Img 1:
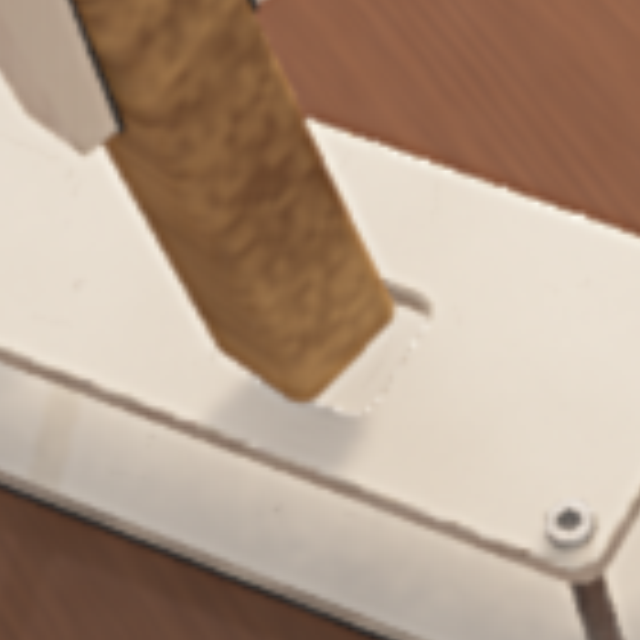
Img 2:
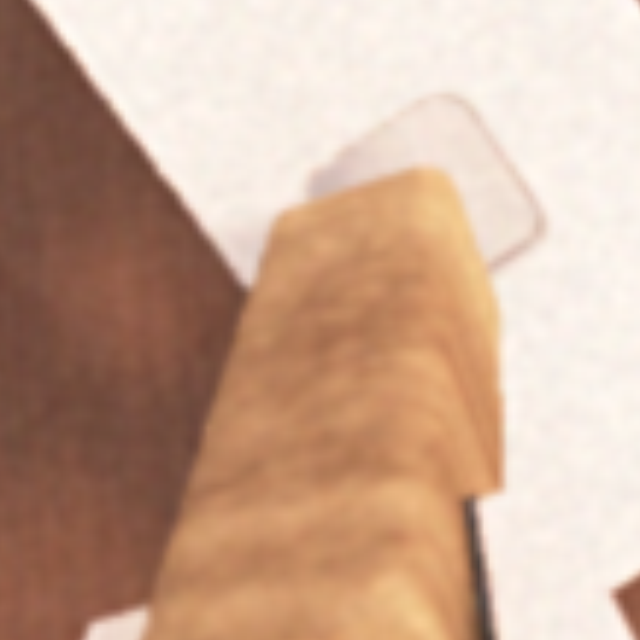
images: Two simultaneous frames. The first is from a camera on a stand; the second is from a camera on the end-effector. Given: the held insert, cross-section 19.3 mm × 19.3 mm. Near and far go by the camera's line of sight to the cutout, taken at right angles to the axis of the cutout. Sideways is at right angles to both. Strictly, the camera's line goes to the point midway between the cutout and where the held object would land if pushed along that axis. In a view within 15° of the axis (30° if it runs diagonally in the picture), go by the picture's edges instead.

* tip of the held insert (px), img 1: (304, 324)
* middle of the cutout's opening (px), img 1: (338, 335)
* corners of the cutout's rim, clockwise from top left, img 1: (313, 257), (436, 303), (363, 415), (239, 368)
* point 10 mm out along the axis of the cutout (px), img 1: (322, 294)
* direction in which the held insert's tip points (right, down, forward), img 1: [0.13, 0.54, 0.83]
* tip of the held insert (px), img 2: (385, 274)
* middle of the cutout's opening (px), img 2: (423, 214)
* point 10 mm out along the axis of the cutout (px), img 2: (427, 245)
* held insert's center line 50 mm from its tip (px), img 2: (356, 495)
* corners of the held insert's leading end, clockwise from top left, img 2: (259, 217), (445, 155), (509, 330), (327, 387)
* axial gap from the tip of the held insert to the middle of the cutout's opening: 10.0 mm
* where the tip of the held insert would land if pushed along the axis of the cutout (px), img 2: (383, 241)
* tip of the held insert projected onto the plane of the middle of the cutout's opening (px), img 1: (320, 365)

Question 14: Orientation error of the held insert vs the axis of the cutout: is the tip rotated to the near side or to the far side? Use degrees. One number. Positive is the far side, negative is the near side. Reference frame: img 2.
+1

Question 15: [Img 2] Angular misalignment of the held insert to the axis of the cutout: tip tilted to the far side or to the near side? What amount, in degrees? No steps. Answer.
far side, 1°

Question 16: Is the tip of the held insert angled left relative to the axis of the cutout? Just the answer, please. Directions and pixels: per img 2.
no

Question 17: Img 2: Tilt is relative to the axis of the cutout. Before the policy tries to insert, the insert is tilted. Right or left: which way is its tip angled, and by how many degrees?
Right, 4 degrees

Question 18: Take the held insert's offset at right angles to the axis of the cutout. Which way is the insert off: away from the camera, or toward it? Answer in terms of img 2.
away

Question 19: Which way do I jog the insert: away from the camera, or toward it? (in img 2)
toward

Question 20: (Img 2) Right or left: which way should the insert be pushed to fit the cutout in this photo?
It should be pushed to the right.

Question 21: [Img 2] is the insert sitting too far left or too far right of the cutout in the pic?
too far left

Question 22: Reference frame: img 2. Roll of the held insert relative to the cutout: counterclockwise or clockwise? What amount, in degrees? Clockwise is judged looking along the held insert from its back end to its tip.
clockwise, 14°

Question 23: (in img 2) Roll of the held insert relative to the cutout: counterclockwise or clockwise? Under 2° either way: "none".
clockwise
